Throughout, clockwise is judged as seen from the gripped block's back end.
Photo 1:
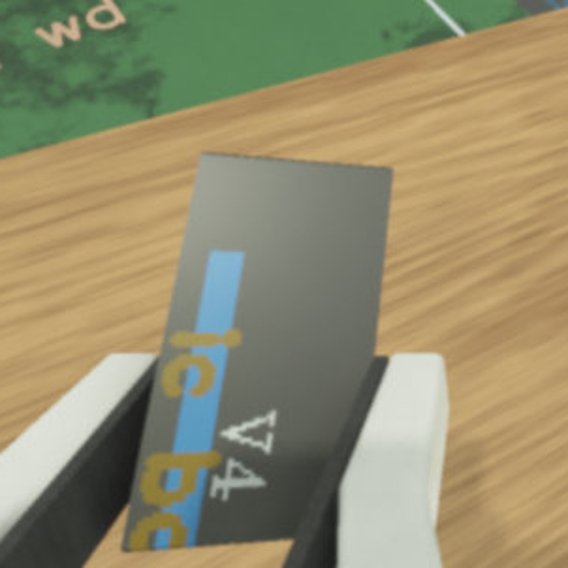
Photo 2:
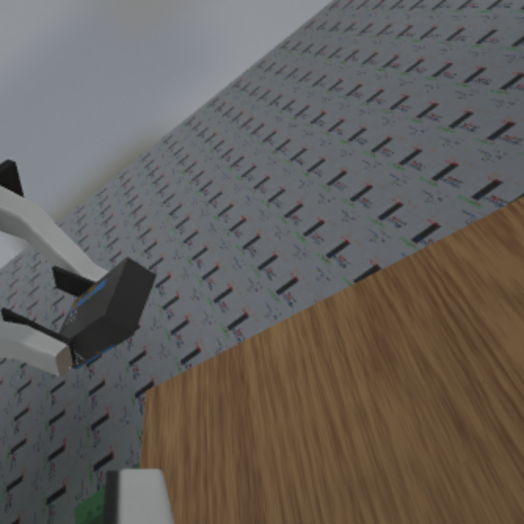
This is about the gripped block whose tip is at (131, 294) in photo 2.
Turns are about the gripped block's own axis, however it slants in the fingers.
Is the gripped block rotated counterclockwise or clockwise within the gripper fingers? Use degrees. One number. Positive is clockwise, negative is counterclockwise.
+20
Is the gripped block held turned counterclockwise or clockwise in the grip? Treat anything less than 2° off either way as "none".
clockwise
